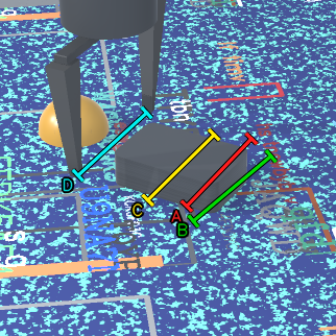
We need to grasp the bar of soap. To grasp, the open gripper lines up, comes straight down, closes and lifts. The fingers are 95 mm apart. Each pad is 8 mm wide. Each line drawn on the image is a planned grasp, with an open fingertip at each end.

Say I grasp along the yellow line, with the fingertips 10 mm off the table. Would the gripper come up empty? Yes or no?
No
